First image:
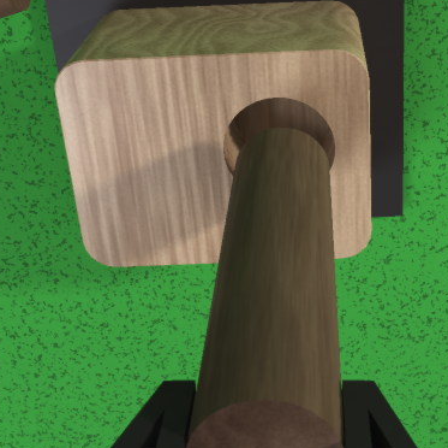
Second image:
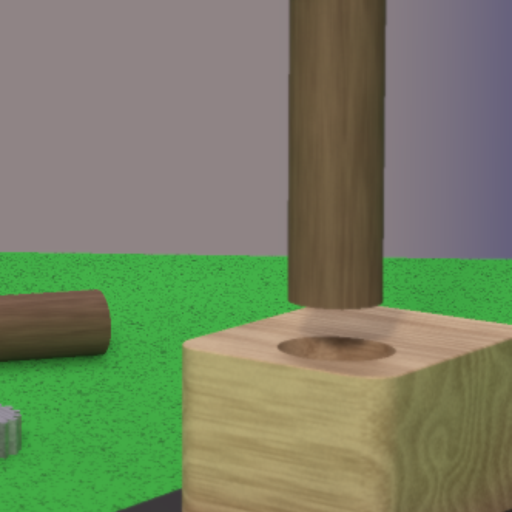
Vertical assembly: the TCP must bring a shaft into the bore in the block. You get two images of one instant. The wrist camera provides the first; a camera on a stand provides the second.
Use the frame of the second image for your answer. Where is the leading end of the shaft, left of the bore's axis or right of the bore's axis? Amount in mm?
left, 0.4 mm
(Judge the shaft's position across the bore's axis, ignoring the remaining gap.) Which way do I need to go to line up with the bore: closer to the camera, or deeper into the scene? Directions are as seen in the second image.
Deeper into the scene.
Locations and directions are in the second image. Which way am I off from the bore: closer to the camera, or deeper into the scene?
Closer to the camera.
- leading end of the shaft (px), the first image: (282, 170)
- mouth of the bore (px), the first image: (279, 149)
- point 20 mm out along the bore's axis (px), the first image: (276, 187)
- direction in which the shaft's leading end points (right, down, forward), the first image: [0.00, -0.43, 0.90]
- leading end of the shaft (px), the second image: (334, 300)
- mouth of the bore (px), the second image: (336, 348)
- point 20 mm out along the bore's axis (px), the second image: (337, 266)
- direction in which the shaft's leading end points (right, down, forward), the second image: [0.02, 0.99, 0.11]
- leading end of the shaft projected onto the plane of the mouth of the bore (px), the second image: (334, 349)
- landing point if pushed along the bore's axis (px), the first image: (283, 149)
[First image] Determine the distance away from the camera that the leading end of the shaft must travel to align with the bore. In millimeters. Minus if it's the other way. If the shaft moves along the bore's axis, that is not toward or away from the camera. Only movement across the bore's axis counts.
0.3
